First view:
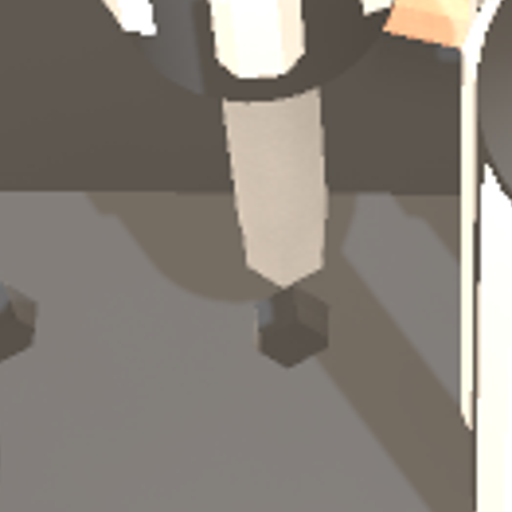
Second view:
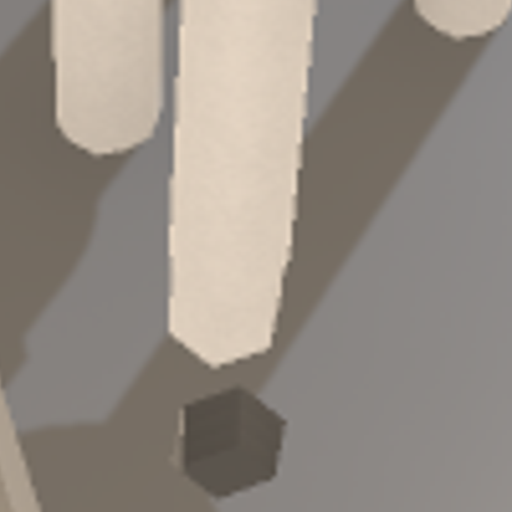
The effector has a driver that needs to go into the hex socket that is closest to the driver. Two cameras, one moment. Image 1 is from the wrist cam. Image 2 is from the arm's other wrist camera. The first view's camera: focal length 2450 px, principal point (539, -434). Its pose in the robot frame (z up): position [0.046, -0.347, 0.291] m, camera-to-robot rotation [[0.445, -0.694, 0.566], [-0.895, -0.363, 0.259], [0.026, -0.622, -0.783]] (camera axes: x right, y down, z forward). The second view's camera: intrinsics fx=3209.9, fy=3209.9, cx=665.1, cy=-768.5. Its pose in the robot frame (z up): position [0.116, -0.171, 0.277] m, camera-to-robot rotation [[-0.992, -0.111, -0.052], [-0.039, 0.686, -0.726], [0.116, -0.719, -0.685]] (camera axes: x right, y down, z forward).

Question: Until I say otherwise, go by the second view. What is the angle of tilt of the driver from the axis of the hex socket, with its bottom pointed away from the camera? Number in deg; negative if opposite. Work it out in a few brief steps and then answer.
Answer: Bottom at (224, 316)
30 mm back along its center line: (241, 88)
If it were straight, that would be at (234, 97)
The difference has a component of 9.5 px further from the camera
At about 13.28 px/mm, that's 9.5 / 13.28 = 0.7 mm
Its back end leans asin(0.7 / 30) = 1° that way, so its bottom points nearer to the camera
Final answer: -1
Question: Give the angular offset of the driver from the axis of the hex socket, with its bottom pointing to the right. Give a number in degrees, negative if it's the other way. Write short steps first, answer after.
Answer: Bottom at (224, 316)
30 mm back along its center line: (241, 88)
If it were straight, that would be at (234, 97)
The difference has a component of 6.8 px to the right
At about 15.08 px/mm, that's 6.8 / 15.08 = 0.5 mm
Its back end leans asin(0.5 / 30) = 1° that way, so its bottom points to the left
Final answer: -1
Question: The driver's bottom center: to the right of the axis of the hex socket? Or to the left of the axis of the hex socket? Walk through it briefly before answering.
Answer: Bottom at (224, 316), hex socket at (229, 441)
Gap along the axis ≈ 19.1 mm
Pushed straight in, it lands at (219, 437)
Its miss has a component of 10.0 px to the left
Scale that way ≈ 13.06 px/mm
Offset = 10.0 / 13.06 = 0.8 mm
Final answer: left
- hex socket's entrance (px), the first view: (290, 326)
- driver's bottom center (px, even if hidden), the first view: (286, 248)
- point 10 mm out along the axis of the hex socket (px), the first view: (285, 289)
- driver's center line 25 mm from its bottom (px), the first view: (275, 144)
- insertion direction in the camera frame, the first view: [-0.03, 0.62, 0.78]
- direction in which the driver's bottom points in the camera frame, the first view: [-0.04, 0.60, 0.80]
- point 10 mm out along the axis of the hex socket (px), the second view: (232, 380)
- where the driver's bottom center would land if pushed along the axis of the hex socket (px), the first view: (296, 320)
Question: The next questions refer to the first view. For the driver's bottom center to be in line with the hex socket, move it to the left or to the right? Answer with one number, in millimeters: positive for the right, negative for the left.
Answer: -0.7
